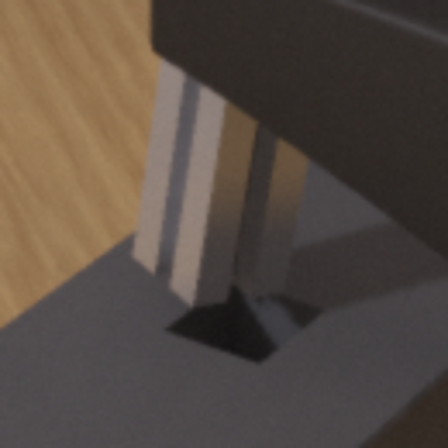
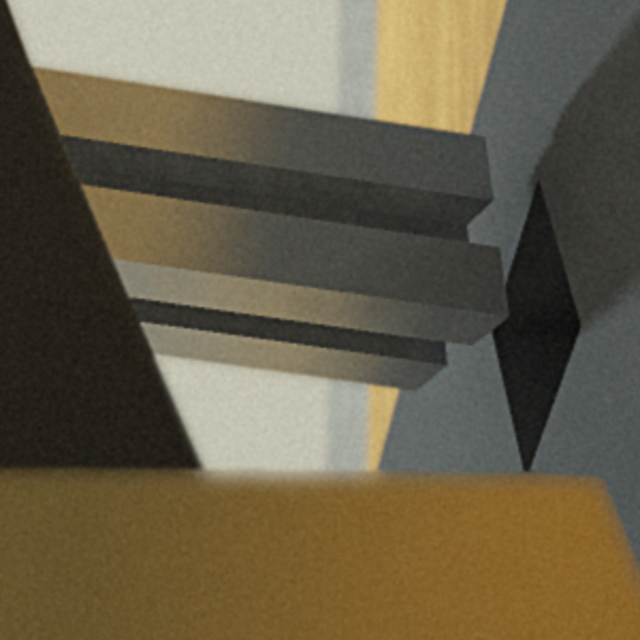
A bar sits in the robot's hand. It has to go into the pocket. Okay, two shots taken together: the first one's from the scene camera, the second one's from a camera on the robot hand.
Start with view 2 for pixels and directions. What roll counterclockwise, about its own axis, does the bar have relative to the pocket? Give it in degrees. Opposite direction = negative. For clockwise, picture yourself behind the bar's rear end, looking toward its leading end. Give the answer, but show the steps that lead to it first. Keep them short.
Across its leading end, its midline runs from [439, 182] to [459, 355]
Matched to the pocket, that would run from [425, 202] to [476, 335]
So it's rolled about 21° clockwise
Answer: -21
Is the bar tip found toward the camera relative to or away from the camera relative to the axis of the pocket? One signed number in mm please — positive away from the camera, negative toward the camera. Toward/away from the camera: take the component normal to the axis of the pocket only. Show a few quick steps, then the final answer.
View 2: leading end at [449, 266], pocket at [532, 328]
View 1: leading end at [208, 274], pocket at [245, 320]
Let g be the gap along the axis, d the offset away from view 2's camera, and s the offset downward in view 2
s ≈ -4.2 mm
In view 2 it looks 6.2 mm out along the axis: 0.96 g + 0.28 d = 6.2
In view 1 it looks -4.5 mm across the axis (right is positive): -1.0 d + 0.08 s = -4.5
Solving: g = 5.2 mm, d = 4.2 mm
Answer: 4.2
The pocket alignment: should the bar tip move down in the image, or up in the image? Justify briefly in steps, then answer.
Leading end at [449, 266], pocket at [532, 328]
Gap along the axis ≈ 5.2 mm
Pushed straight in, it lands at [519, 272]
Its miss has a component of 54.7 px up in the image
Scale that way ≈ 13.16 px/mm
Offset = 54.7 / 13.16 = 4.2 mm
Answer: Down
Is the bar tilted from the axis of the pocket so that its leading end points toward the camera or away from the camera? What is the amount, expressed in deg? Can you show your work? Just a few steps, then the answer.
If it were straight, the bar would be seen about 77° from end-on
It's seen about 64° from end-on
Its rear end leans 77 - 64 = 13° toward the camera, so its leading end points away from the camera
Answer: Away, 13 degrees
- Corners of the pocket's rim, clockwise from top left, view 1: [163, 330], [231, 277], [326, 310], [259, 364]
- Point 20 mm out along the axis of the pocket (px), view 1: [236, 191]
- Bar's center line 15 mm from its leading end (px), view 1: [224, 174]
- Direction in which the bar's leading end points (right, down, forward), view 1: [-0.22, 0.80, 0.55]
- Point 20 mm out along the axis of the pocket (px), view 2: [260, 304]
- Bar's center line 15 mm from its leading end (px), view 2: [265, 239]
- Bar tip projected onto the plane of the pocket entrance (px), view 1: [211, 307]
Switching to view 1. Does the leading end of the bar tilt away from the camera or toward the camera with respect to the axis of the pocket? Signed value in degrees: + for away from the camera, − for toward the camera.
-4
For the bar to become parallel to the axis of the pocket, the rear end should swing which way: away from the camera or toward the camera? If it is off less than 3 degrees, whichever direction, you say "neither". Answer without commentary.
Toward
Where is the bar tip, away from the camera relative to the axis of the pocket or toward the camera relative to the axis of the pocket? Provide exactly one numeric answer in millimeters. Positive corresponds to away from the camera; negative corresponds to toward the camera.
3.8
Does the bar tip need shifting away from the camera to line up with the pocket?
No
